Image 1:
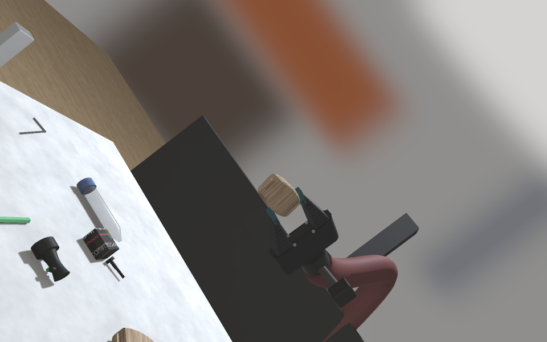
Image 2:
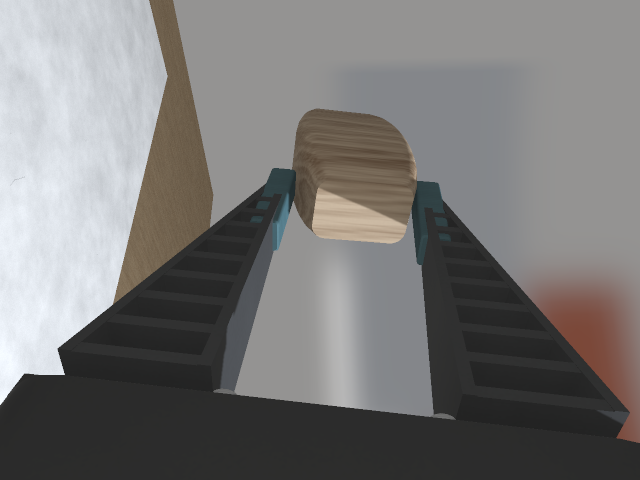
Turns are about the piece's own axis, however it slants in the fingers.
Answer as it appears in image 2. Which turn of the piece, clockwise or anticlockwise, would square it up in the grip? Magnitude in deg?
Anticlockwise, 4 degrees
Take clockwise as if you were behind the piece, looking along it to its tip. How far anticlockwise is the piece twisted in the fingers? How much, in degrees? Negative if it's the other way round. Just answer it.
-4
